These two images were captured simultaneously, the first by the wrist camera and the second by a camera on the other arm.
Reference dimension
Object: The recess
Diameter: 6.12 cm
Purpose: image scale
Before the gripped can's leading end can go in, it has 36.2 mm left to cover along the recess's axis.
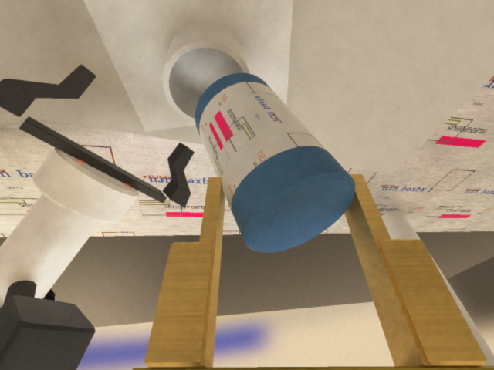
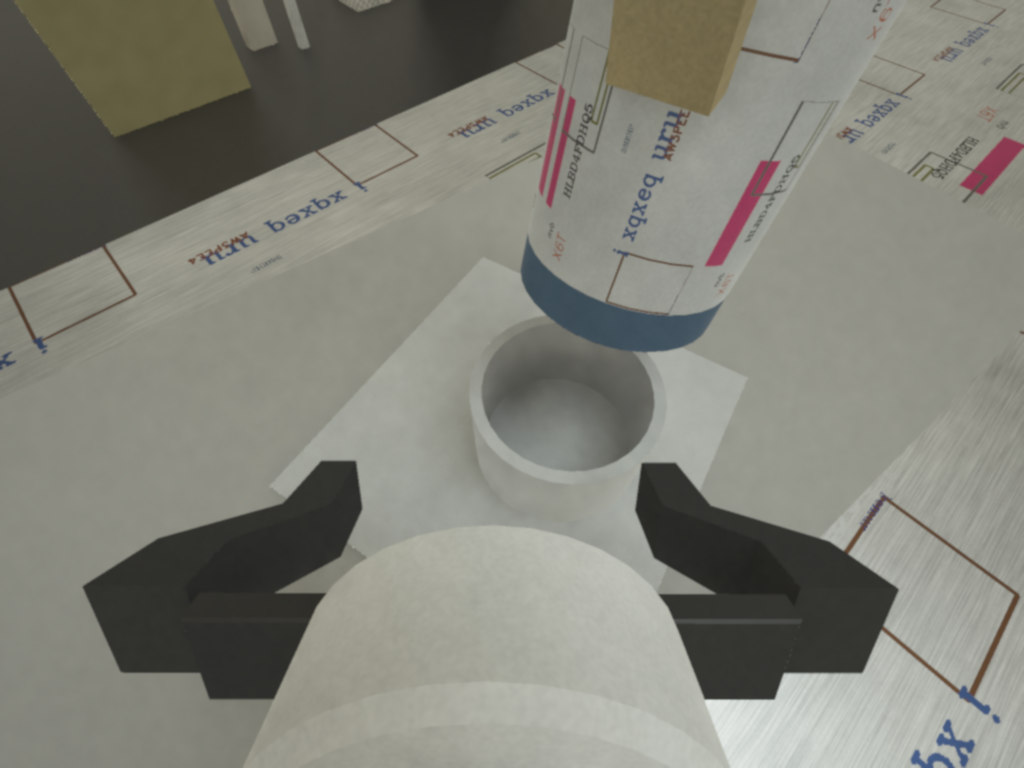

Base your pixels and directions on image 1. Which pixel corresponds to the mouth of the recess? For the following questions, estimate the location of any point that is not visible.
[208, 89]
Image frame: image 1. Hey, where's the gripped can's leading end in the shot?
[235, 113]
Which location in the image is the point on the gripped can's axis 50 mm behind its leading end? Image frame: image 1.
[263, 158]
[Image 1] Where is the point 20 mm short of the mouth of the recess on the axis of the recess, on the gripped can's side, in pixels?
[209, 101]
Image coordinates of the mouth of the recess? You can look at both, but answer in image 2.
[567, 389]
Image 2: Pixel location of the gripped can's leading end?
[613, 289]
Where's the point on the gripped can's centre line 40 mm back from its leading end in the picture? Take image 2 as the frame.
[665, 155]
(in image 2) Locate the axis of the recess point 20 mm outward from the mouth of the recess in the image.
[574, 357]
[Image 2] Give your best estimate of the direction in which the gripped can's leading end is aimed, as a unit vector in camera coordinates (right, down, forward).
[-0.16, 0.67, 0.73]
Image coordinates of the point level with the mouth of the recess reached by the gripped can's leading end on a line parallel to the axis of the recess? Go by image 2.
[594, 358]
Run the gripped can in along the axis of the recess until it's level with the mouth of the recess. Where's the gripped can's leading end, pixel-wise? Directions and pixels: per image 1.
[230, 88]
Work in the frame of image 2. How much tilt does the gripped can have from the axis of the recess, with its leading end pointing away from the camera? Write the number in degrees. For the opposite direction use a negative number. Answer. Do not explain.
-13
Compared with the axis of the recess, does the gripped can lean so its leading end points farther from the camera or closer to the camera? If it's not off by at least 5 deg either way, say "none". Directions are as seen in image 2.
Closer
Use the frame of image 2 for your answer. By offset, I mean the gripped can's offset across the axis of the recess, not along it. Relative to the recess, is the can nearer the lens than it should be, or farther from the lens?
Farther
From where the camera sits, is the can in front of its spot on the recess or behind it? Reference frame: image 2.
behind
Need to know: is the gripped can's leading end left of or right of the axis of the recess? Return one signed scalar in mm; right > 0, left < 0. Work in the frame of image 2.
+7
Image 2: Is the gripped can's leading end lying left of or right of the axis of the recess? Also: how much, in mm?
Right, 7 mm
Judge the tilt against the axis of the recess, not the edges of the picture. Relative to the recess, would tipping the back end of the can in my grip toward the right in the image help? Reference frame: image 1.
No
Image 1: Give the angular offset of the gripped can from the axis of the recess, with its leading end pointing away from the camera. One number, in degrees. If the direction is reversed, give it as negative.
-1
